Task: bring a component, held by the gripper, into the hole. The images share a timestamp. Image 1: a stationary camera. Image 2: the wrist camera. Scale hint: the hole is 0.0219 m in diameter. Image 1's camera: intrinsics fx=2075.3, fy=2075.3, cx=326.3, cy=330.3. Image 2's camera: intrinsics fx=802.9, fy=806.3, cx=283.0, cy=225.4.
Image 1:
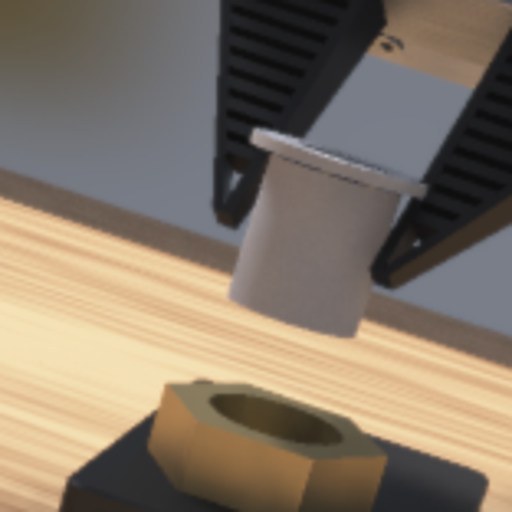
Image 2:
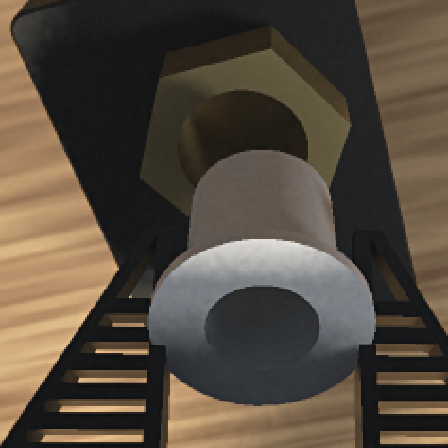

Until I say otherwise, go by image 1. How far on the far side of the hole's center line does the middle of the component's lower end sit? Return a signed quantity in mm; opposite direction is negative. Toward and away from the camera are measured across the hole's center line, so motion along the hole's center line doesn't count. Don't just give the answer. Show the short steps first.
Image 1: leading end at (291, 316), hole at (276, 418)
Image 2: leading end at (262, 209), hole at (243, 151)
Let g be the gap along the axis, d the offset away from image 1's camera, and s the offset to the right in image 1
s ≈ -2.3 mm
In image 1 it looks 16.0 mm out along the axis: 0.97 g + 0.25 d = 16.0
In image 2 it looks 8.5 mm out along the axis: 0.45 g + 0.79 d + 0.41 s = 8.5
Solving: g = 15.7 mm, d = 3.0 mm
Answer: +3.0
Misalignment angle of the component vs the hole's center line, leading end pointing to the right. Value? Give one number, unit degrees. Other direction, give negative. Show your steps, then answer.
Leading end at (291, 316)
20 mm back along its center line: (330, 194)
If it were straight, that would be at (327, 194)
The difference has a component of 2.7 px to the right
At about 6.48 px/mm, that's 2.7 / 6.48 = 0.4 mm
Its back end leans asin(0.4 / 20) = 1° that way, so its leading end points to the left
Answer: -1
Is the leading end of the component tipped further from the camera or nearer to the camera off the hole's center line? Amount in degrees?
nearer, 4 degrees
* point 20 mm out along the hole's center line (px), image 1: (312, 298)
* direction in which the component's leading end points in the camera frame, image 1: [-0.31, 0.94, 0.13]
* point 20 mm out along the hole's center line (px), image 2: (239, 214)
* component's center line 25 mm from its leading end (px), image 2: (262, 324)
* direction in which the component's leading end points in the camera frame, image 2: [-0.02, -0.59, 0.80]
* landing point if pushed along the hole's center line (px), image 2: (262, 161)
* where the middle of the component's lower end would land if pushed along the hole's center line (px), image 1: (263, 410)
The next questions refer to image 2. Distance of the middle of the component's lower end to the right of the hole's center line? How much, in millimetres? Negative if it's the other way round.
+3.3
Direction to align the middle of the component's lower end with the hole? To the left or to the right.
left
